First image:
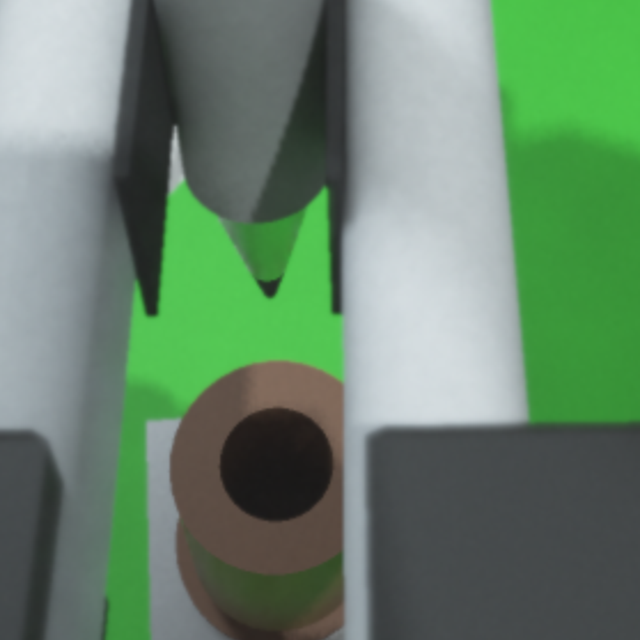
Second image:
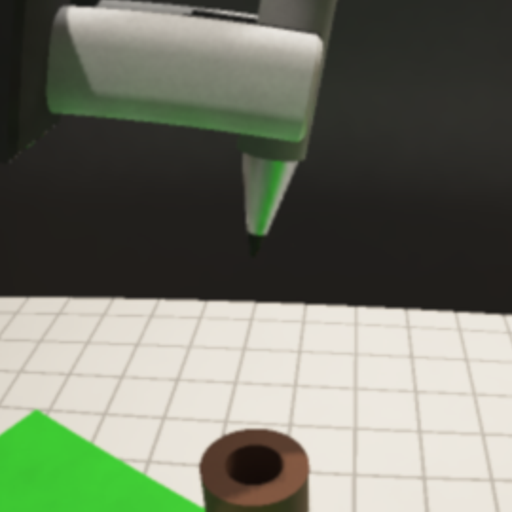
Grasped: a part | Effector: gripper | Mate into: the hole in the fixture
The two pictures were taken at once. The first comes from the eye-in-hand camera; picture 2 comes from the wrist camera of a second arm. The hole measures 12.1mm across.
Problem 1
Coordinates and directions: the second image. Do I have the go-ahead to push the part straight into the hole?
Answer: No. Swing the part's top 10 degrees left, pivoting on its leading end. Shift the part 1.5 mm left. Then guide it straight in.
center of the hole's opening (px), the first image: (276, 463)
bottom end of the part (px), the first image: (270, 293)
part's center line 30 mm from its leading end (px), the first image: (246, 47)
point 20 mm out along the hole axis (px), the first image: (274, 409)
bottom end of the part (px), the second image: (253, 255)
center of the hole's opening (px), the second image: (254, 464)
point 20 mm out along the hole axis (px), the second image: (250, 387)
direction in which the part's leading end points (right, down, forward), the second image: [-0.18, 0.81, 0.56]
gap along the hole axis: 46.8 mm
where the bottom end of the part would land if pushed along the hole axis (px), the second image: (261, 464)
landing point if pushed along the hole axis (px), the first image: (277, 449)
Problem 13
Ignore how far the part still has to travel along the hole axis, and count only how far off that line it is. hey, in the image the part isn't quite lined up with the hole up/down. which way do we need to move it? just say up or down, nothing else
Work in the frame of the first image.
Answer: down
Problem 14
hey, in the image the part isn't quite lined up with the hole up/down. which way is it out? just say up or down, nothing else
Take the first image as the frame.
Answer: up
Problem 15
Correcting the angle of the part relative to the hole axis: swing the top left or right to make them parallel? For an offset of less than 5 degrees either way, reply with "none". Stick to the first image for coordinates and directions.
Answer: none
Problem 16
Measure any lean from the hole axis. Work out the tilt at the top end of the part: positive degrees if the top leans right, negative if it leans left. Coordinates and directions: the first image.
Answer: -2°
